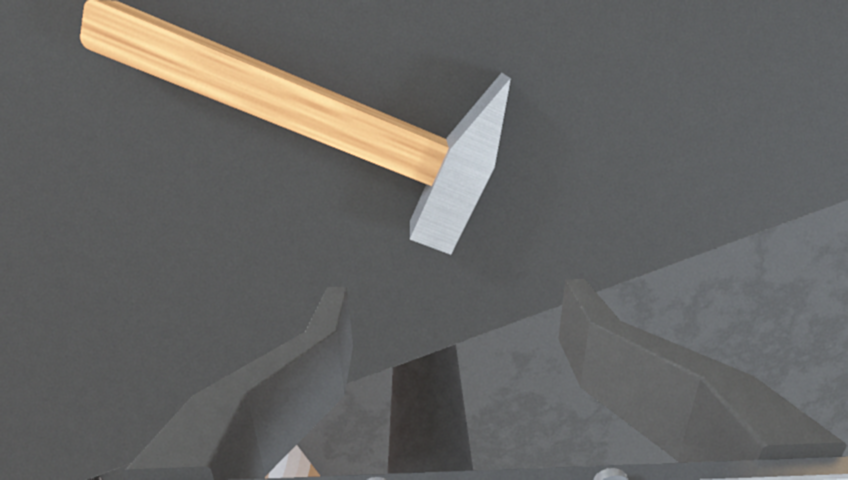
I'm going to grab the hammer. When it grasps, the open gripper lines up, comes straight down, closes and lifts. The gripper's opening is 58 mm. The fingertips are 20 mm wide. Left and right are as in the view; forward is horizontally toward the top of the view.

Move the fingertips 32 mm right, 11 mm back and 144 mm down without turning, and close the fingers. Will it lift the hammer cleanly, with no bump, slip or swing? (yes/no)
no

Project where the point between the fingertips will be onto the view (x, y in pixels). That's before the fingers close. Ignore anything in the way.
[491, 185]

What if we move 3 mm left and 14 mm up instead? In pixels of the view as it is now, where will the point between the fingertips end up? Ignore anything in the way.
[448, 345]

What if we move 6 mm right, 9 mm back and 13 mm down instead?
[471, 316]

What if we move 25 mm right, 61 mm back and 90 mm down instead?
[486, 315]
